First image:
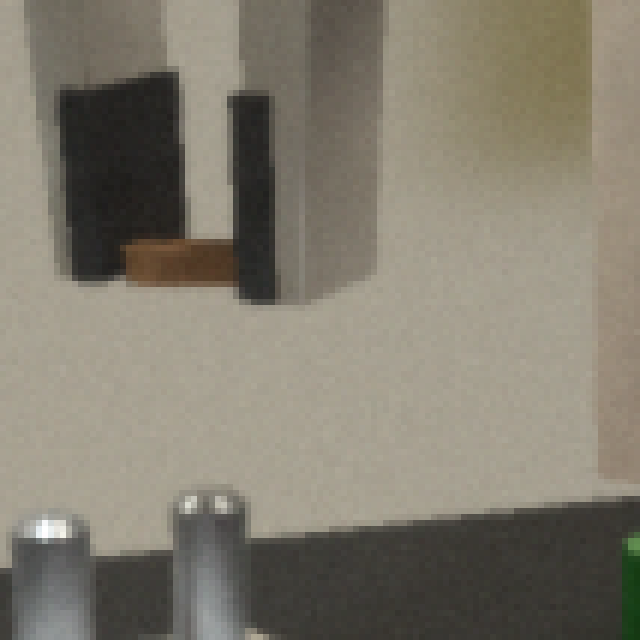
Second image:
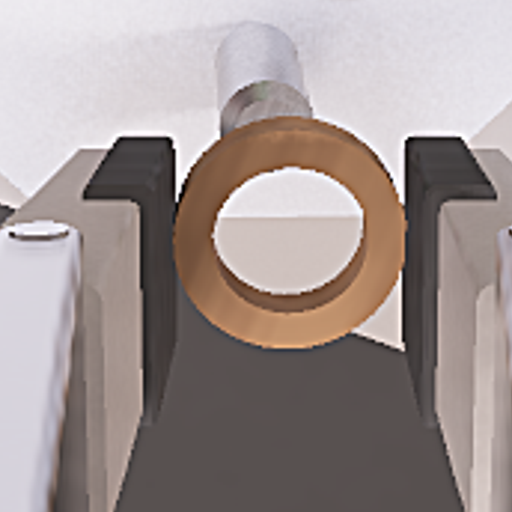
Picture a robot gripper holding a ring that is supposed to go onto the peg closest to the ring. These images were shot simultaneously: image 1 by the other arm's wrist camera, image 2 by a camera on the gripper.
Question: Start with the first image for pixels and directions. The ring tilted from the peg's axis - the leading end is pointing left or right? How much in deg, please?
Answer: 0.0 degrees
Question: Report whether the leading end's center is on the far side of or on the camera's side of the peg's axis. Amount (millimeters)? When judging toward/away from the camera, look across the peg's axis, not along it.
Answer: far side, 1 mm
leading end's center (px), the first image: (205,280)
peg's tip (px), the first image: (210,492)
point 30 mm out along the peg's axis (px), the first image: (207,304)
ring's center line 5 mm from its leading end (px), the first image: (205,246)
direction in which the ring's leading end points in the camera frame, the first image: [0.03, 0.95, 0.32]
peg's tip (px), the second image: (268,131)
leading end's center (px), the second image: (287,224)
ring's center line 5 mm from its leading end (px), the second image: (290,240)
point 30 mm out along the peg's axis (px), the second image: (281,210)
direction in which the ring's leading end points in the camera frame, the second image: [-0.06, -0.34, 0.94]
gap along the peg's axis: 34 mm
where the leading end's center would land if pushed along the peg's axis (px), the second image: (272,133)
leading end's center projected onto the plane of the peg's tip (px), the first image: (208,491)
